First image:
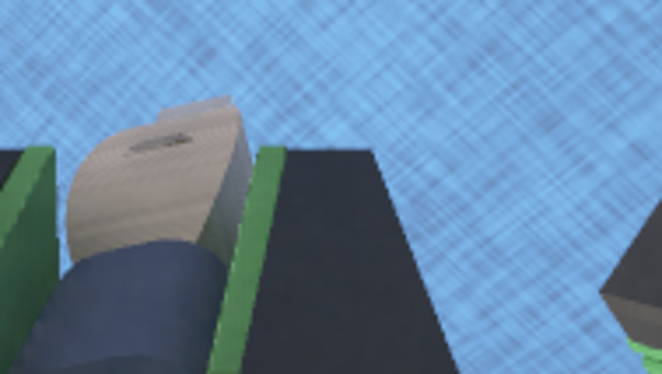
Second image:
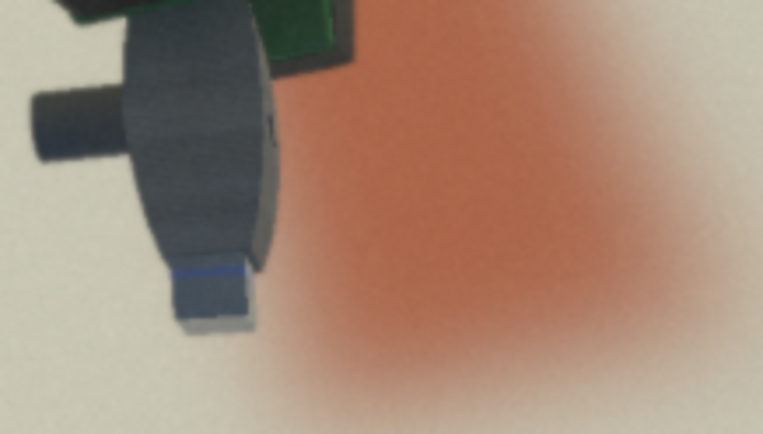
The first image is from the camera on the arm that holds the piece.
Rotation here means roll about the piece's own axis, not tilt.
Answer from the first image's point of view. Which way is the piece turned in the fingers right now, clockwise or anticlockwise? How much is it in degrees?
13° anticlockwise

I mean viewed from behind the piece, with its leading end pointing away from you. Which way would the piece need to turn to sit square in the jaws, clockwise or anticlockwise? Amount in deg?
13° clockwise
